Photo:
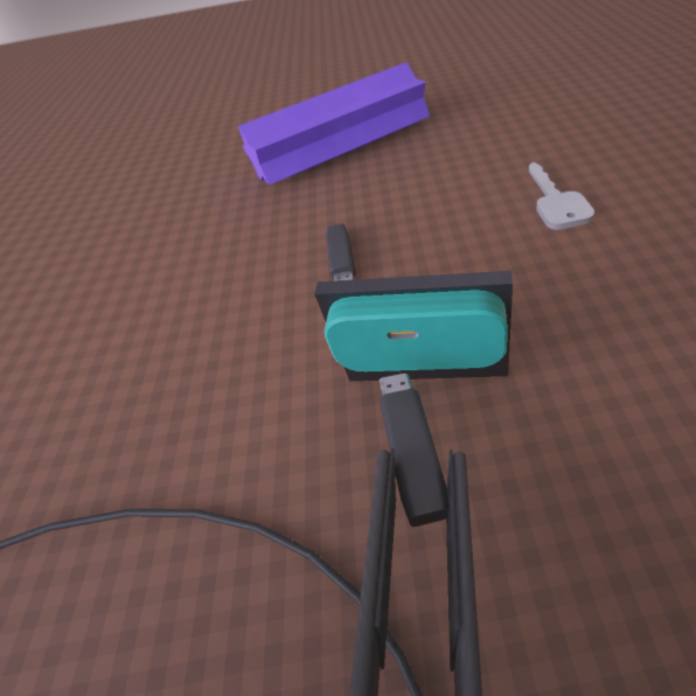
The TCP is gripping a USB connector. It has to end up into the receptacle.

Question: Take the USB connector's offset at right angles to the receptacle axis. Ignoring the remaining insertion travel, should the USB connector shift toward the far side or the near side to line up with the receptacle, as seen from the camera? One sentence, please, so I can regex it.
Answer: It should shift toward the near side.

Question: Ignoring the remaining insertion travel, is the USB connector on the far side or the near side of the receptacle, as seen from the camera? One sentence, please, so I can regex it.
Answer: It is on the far side.

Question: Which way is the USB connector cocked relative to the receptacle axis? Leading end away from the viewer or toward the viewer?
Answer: away

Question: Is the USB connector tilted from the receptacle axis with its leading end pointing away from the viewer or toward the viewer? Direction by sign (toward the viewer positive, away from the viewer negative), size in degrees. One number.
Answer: -4

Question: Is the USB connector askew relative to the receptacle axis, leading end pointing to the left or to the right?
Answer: left

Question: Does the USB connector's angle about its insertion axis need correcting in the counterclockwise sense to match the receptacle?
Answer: Yes.

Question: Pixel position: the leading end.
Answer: (393, 377)

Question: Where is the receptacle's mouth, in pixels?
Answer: (402, 335)

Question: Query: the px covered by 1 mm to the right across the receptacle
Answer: 3.5

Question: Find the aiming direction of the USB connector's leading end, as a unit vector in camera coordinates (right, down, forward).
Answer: [-0.24, -0.70, 0.67]

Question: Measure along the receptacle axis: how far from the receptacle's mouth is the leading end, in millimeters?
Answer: 11.9 mm

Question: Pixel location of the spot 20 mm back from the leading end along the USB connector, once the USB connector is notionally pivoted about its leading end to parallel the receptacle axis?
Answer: (387, 445)

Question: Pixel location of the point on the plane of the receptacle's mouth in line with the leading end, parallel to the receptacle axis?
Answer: (396, 343)

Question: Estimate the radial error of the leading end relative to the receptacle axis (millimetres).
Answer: 4.3
